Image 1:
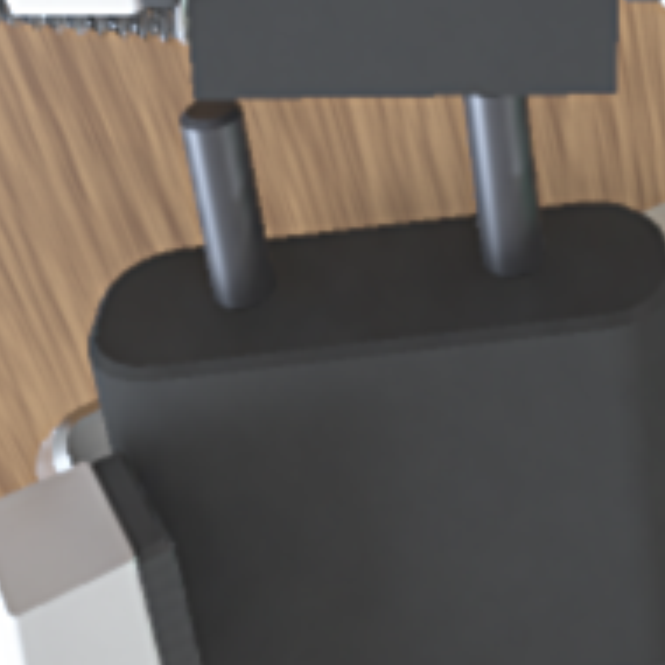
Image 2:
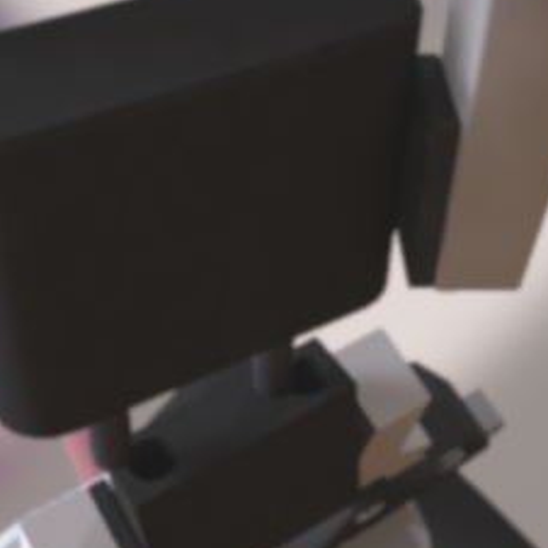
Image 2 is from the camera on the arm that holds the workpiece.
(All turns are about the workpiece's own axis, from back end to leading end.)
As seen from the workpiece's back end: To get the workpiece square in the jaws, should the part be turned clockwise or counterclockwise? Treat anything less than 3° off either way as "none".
Clockwise
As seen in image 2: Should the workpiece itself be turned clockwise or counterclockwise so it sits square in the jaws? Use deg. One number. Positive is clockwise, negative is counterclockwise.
28
